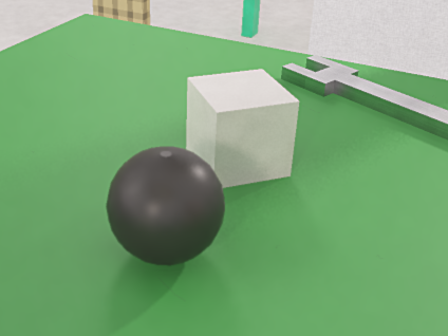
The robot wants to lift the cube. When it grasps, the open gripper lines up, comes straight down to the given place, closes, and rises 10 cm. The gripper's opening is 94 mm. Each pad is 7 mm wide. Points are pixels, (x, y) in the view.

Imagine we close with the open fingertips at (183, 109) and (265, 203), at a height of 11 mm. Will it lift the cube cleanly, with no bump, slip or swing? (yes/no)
yes
